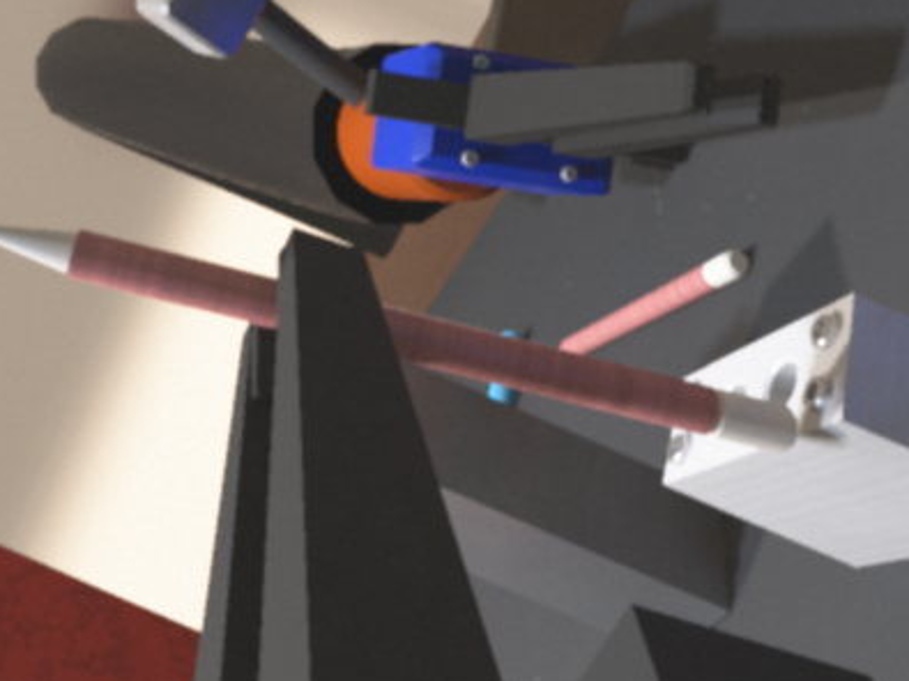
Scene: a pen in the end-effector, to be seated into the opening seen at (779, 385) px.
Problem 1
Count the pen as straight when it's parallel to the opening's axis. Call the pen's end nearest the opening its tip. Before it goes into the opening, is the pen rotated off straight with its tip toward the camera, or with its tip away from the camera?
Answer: It's rotated with its tip away from the camera.

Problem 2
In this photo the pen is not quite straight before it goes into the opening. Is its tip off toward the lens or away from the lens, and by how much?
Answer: Away from the lens, 2°

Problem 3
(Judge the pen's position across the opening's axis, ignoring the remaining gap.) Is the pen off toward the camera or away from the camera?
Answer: toward the camera

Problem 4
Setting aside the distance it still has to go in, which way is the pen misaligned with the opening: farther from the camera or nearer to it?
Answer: Nearer

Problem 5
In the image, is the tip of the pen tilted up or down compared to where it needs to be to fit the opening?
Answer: up

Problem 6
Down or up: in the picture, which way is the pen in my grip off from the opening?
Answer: down

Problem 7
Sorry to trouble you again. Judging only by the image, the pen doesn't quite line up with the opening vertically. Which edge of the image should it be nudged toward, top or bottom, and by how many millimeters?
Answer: Top, 6.0 mm
